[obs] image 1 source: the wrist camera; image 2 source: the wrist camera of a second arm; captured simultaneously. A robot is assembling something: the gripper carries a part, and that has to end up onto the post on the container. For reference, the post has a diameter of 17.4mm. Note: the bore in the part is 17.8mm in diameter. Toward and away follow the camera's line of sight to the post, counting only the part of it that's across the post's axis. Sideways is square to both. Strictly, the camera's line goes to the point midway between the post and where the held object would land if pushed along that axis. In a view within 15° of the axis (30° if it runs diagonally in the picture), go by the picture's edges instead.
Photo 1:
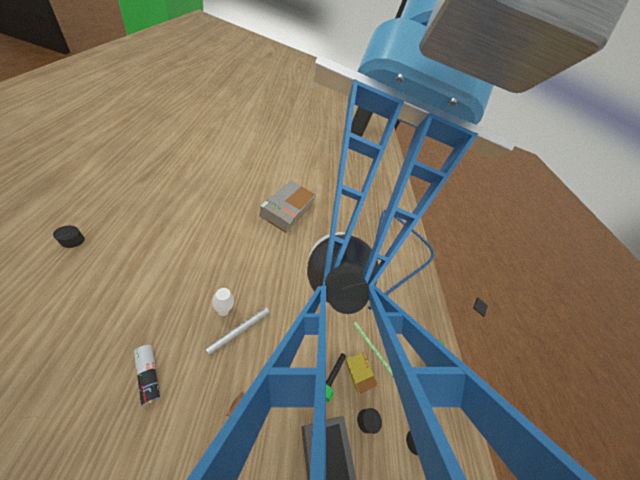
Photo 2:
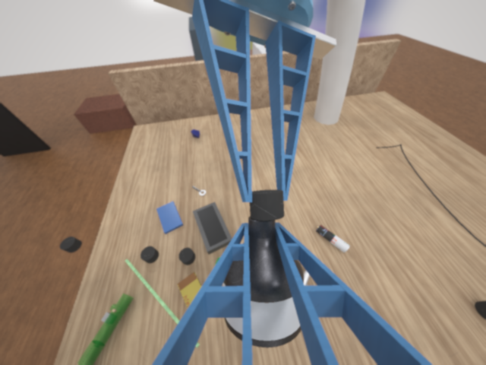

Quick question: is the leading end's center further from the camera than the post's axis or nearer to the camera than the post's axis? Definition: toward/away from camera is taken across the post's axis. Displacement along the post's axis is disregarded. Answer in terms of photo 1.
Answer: Nearer
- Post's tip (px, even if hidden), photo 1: [349, 285]
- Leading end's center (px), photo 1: [343, 283]
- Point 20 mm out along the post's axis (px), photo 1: [355, 297]
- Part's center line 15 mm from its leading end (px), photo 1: [348, 293]
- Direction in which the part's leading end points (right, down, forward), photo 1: [-0.06, -0.13, 0.99]
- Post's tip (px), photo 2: [261, 217]
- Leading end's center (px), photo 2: [267, 216]
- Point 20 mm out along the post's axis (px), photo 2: [261, 186]
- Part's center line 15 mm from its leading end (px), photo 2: [265, 193]
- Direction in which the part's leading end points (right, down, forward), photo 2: [0.07, 1.00, 0.06]
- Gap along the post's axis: 1 mm
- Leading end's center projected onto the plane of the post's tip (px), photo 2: [267, 217]
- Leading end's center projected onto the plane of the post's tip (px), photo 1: [343, 283]
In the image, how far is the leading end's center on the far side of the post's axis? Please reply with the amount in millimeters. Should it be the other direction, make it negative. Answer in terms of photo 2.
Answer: 1
